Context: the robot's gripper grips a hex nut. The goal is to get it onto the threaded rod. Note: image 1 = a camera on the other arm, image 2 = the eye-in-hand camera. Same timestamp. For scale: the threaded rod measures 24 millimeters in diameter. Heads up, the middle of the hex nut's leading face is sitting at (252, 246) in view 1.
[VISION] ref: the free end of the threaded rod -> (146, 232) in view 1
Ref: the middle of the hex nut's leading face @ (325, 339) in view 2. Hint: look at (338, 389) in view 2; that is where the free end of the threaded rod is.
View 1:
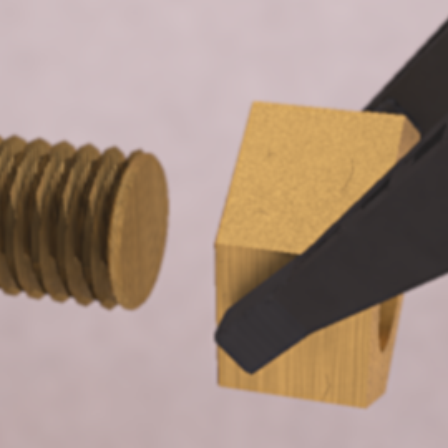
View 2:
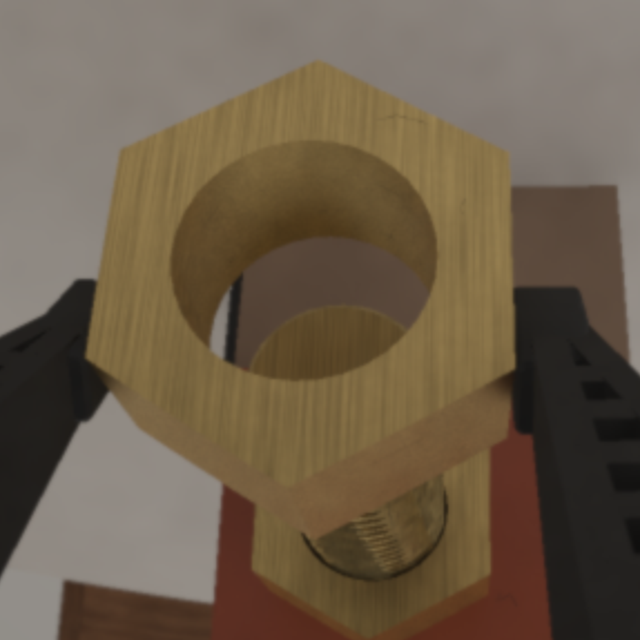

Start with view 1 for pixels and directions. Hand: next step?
It's lined up and straight, so slide it straight on.
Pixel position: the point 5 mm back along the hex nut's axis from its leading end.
(286, 250)
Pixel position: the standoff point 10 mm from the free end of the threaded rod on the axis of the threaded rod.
(212, 241)
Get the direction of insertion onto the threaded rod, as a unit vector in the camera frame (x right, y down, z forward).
[-0.97, -0.14, 0.21]
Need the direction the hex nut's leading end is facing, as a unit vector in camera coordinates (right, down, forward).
[-0.97, -0.14, 0.21]
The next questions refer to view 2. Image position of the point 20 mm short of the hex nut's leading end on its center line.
(303, 256)
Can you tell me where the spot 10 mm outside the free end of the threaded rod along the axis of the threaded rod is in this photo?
(330, 359)
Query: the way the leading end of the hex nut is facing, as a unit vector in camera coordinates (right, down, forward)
[0.00, 0.60, 0.80]
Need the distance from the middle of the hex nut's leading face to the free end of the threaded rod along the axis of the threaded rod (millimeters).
16.0 mm
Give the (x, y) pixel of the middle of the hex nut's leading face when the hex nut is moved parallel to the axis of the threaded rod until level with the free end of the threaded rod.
(338, 389)
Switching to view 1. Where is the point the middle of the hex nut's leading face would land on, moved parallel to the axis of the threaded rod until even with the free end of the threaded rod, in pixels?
(146, 232)
